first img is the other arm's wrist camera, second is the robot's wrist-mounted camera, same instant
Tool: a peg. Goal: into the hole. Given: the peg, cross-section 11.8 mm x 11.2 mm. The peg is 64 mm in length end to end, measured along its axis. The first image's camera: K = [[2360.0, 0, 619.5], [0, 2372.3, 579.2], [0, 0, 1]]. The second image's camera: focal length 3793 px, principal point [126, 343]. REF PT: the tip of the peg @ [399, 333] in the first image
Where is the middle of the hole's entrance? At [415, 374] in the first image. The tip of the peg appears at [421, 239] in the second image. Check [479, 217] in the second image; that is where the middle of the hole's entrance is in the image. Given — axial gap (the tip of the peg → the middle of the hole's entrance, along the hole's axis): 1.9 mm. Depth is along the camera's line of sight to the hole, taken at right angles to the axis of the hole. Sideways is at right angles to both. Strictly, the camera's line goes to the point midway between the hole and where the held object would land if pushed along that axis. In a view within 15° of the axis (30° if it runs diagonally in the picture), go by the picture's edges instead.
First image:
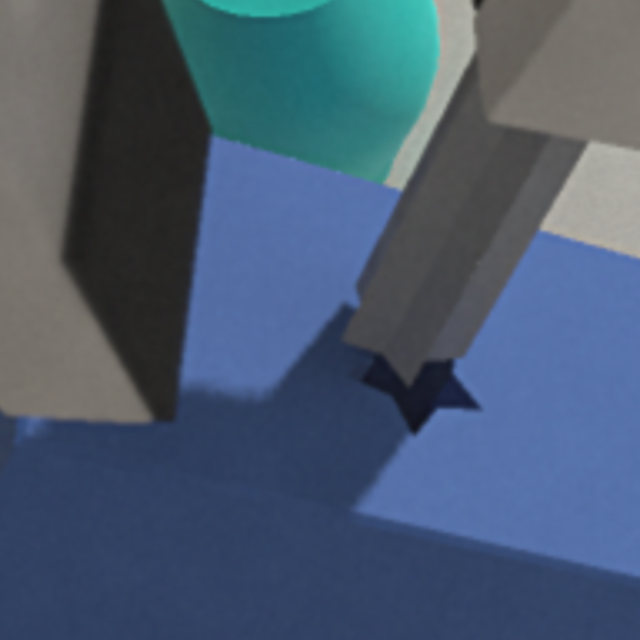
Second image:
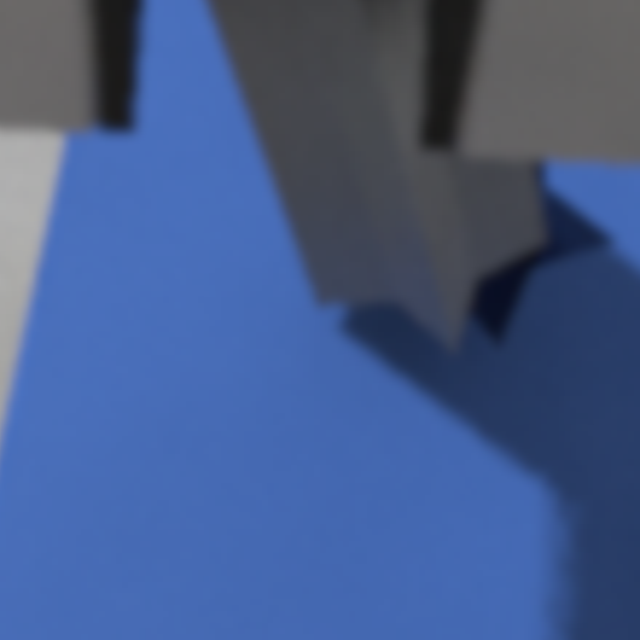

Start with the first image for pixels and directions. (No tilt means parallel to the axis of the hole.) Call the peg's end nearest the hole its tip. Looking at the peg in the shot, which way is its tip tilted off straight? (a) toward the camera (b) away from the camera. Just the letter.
a

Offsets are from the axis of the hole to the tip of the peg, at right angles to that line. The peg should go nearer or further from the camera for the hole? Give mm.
Nearer, 1.3 mm.

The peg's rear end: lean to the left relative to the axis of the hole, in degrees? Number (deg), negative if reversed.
3

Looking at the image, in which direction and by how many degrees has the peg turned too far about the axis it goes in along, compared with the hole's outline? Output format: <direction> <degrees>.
counterclockwise 8

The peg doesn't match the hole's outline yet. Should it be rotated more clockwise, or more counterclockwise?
It should be rotated more clockwise.
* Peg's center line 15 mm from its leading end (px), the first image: [461, 220]
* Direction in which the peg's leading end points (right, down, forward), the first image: [-0.42, 0.56, 0.71]
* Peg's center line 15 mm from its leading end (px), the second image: [393, 134]
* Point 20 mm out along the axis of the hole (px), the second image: [487, 74]
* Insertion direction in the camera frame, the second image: [0.07, 0.29, 0.95]
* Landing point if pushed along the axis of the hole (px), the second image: [421, 251]
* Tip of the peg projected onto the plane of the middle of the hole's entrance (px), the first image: [392, 345]
